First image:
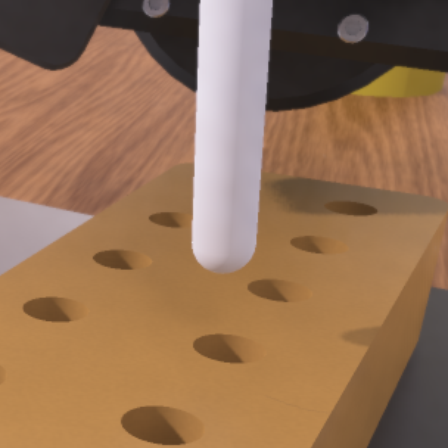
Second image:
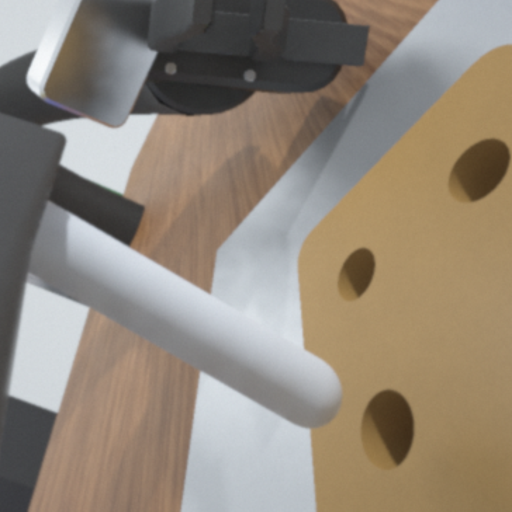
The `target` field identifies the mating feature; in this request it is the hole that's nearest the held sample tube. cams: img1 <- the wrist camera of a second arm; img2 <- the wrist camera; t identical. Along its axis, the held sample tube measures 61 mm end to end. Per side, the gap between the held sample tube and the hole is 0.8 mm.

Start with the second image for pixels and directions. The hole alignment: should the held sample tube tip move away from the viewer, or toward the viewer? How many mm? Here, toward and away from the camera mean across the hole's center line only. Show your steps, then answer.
The second image: leading end at (334, 406), hole at (385, 428)
The first image: leading end at (222, 270), hole at (229, 348)
Let g be the gap along the axis, d the offset away from the second image's camera, and s the offset downward in the second image
s ≈ -0.1 mm
In the second image it looks 6.1 mm out along the axis: 0.78 g + 0.62 d = 6.1
In the first image it looks 10.8 mm out along the axis: 0.92 g - 0.29 d + 0.27 s = 10.8
Solving: g = 10.6 mm, d = -3.6 mm
Final answer: Away, 3.6 mm
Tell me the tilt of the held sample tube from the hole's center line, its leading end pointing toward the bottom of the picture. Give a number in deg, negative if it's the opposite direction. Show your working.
Leading end at (334, 406)
30 mm back along its center line: (131, 289)
If it were straight, that would be at (118, 320)
The difference has a component of 34.2 px toward the top of the picture
At about 8.44 px/mm, that's 34.2 / 8.44 = 4.1 mm
Its tail end leans asin(4.1 / 30) = 8° that way, so its leading end points toward the bottom of the picture
Final answer: 8
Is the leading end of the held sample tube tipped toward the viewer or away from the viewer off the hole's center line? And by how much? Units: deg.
Toward, 2°
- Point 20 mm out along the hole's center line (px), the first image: (249, 212)
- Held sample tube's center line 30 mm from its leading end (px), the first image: (233, 54)
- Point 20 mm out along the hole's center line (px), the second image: (256, 376)
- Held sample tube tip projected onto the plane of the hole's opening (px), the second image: (404, 434)
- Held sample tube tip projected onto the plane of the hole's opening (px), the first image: (212, 339)
